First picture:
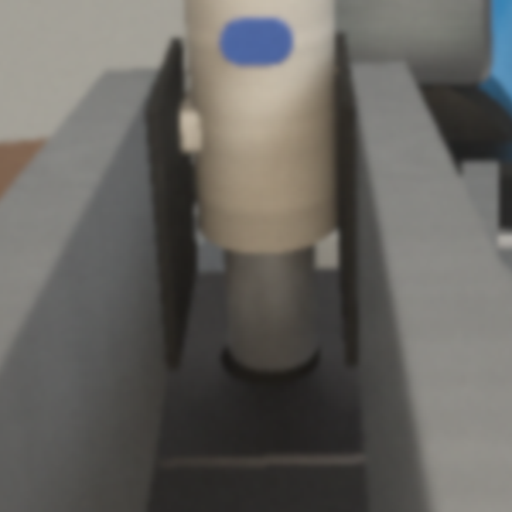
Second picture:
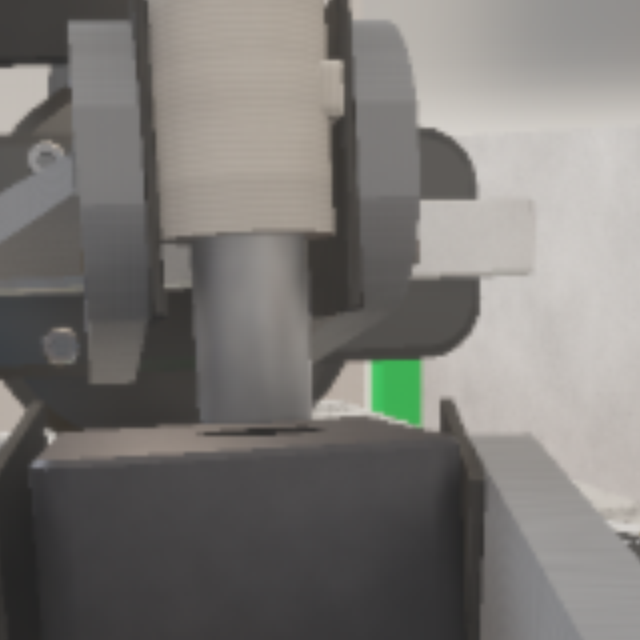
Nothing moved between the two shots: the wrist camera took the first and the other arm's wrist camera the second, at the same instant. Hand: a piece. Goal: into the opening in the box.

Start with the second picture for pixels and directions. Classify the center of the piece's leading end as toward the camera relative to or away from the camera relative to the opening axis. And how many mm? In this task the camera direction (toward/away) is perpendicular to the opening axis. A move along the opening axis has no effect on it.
0 mm
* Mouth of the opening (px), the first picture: [271, 355]
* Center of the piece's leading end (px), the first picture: [273, 347]
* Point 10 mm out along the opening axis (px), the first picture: [267, 264]
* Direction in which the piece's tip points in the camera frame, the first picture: [0.03, 0.93, 0.36]
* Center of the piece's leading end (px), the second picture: [256, 420]
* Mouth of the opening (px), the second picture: [261, 431]
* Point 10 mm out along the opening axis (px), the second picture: [254, 298]
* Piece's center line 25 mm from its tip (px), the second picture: [239, 79]
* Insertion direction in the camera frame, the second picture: [0.05, 0.99, 0.13]
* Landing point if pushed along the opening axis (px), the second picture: [257, 432]
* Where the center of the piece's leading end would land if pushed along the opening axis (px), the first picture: [274, 355]
